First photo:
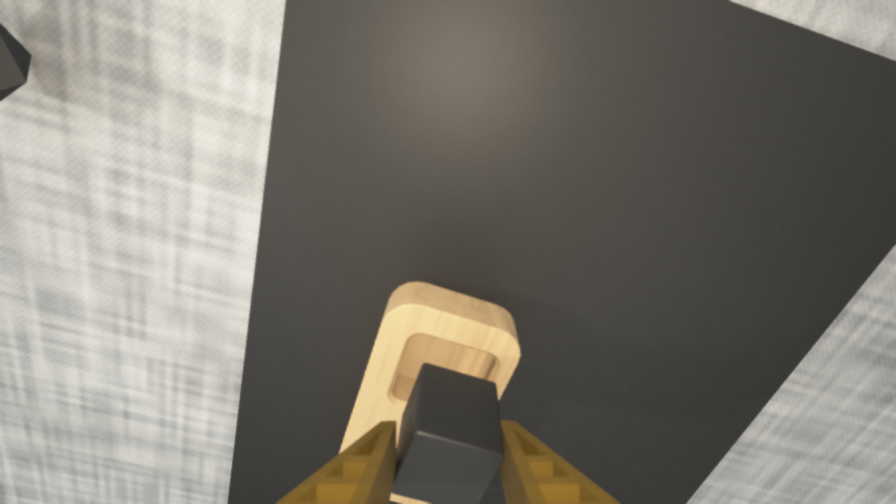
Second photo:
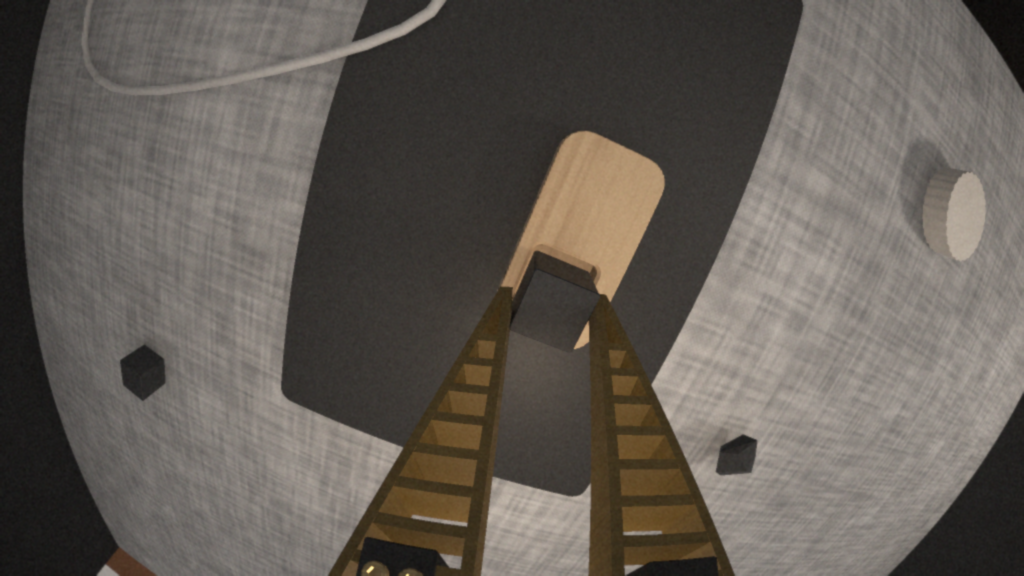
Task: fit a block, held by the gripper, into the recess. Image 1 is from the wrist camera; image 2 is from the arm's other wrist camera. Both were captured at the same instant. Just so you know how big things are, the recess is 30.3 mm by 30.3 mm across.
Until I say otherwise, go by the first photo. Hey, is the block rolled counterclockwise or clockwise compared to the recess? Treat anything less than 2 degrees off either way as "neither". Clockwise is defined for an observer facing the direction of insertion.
neither

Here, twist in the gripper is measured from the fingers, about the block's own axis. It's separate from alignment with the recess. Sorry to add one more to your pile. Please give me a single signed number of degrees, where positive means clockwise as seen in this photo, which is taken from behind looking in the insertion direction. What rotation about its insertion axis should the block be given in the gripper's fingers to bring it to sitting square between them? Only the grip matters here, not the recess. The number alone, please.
-19

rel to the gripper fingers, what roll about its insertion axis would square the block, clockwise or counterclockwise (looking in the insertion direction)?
counterclockwise

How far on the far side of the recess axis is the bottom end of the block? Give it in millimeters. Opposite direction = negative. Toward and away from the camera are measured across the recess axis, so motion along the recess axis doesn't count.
1.7
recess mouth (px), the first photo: (442, 380)
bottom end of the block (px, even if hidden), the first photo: (448, 400)
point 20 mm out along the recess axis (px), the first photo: (439, 425)
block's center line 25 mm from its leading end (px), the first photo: (446, 465)
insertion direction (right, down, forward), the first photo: [0.03, -0.41, 0.91]
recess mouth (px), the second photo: (554, 286)
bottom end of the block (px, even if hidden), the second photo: (550, 287)
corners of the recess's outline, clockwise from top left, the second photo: (536, 241), (600, 268), (571, 328), (509, 303)
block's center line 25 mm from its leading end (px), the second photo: (553, 309)
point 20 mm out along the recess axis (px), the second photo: (557, 302)
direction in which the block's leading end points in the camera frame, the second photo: [0.05, -0.32, 0.95]
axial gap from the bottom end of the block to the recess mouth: 7.4 mm
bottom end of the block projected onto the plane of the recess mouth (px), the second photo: (550, 282)
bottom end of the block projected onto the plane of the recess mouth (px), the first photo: (448, 384)
